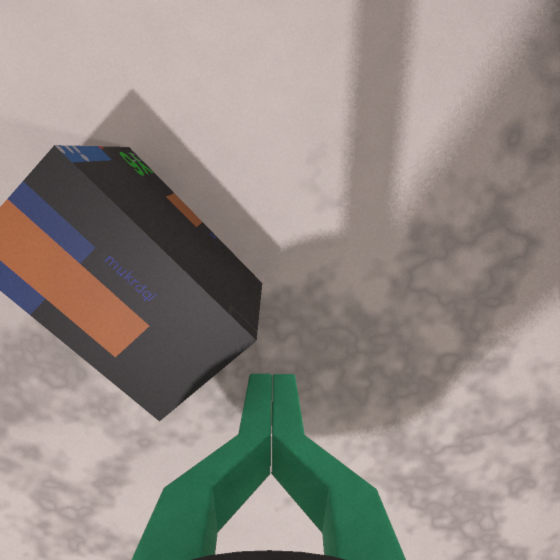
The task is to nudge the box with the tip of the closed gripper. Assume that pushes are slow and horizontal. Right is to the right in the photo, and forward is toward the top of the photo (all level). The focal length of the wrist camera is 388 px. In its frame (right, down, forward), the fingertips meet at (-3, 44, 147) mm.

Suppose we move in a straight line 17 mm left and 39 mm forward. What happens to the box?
It slides, and turns counterclockwise by about 20° (seen from above).
